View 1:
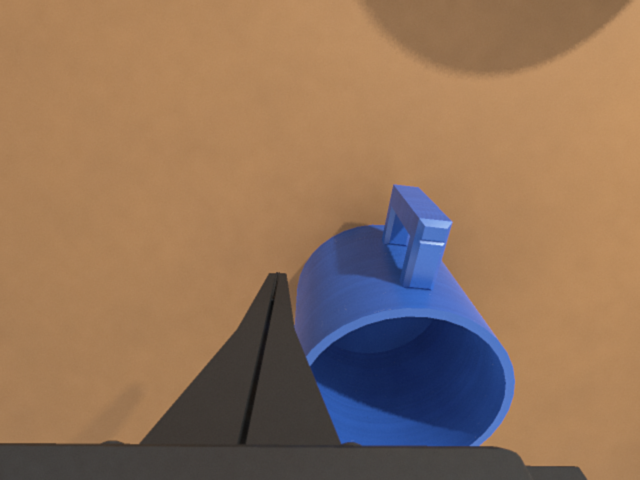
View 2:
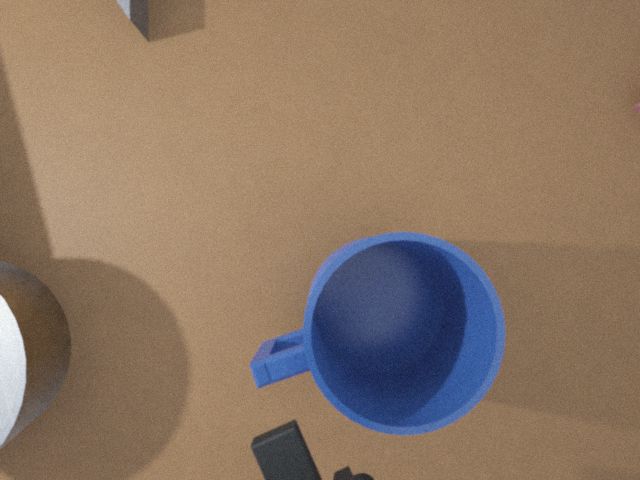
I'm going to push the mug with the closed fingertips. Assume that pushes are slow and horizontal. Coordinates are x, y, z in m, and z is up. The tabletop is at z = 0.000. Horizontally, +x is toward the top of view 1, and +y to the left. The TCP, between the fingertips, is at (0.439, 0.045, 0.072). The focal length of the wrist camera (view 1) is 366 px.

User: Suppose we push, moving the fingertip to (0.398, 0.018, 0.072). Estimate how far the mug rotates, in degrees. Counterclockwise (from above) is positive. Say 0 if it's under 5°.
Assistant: 13
